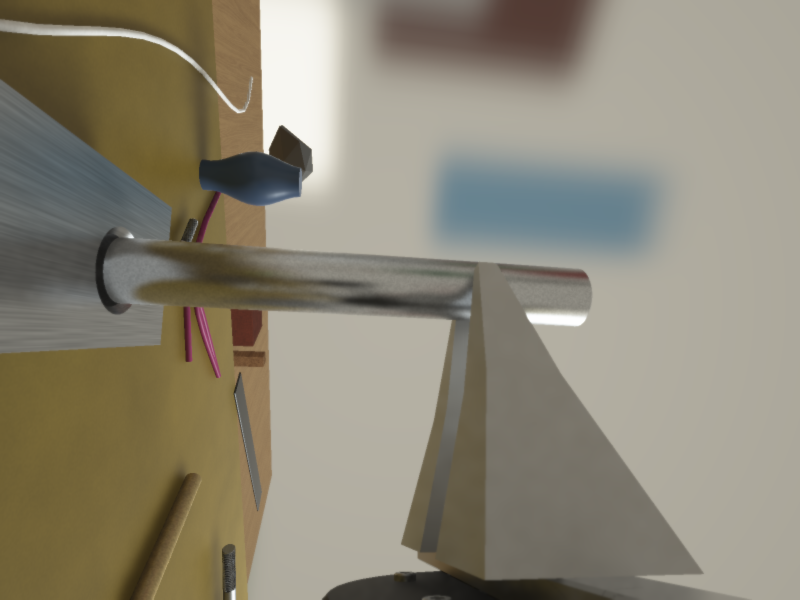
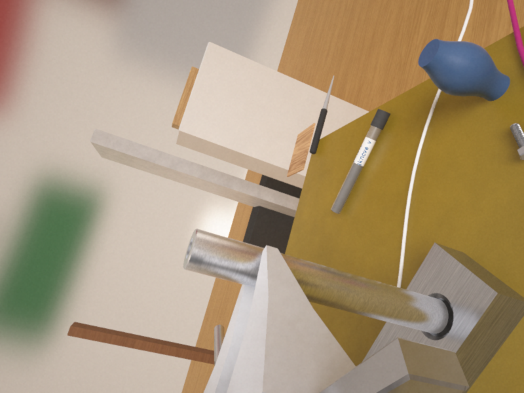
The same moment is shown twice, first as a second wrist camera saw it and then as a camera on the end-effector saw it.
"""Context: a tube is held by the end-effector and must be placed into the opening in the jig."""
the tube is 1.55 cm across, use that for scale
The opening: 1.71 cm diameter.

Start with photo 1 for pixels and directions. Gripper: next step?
It's lined up and straight, so guide it straight in.
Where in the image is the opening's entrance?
[120, 270]
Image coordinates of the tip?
[121, 270]
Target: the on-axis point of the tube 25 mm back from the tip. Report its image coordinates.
[231, 276]
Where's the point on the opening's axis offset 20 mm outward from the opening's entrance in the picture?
[209, 275]
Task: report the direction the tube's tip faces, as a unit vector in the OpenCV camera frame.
[-0.99, -0.06, -0.13]
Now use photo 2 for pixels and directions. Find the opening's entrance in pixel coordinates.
[434, 316]
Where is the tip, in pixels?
[434, 315]
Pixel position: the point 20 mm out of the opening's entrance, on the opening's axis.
[398, 305]
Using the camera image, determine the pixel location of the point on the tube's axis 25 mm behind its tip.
[388, 303]
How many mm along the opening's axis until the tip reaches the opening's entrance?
0.2 mm
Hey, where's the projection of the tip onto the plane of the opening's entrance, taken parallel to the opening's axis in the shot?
[434, 315]
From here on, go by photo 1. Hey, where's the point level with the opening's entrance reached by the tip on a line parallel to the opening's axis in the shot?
[120, 270]
